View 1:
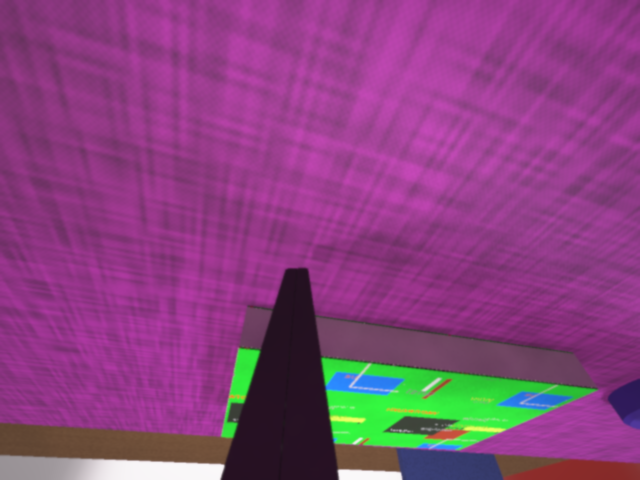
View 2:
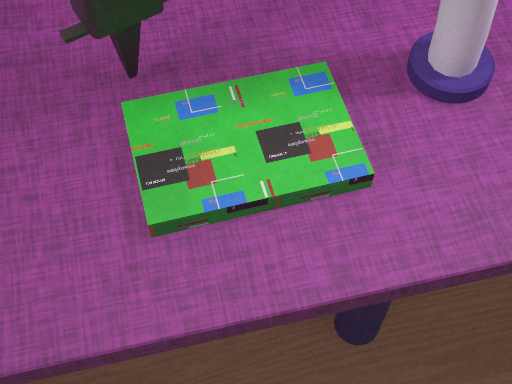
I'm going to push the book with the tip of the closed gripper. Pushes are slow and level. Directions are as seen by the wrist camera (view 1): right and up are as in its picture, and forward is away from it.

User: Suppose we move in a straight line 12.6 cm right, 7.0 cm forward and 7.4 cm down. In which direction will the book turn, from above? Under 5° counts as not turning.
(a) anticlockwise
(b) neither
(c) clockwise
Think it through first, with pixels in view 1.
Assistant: The push goes from (297, 272) to (498, 373).
In view 1, it goes mostly right.
The center of mass is at (383, 398).
The push's line passes above the center of mass.
Pushing right, above the center of mass, turns it clockwise.
Answer: c

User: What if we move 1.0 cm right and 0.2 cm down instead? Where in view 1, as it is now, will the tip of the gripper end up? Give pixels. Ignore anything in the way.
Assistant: (321, 276)
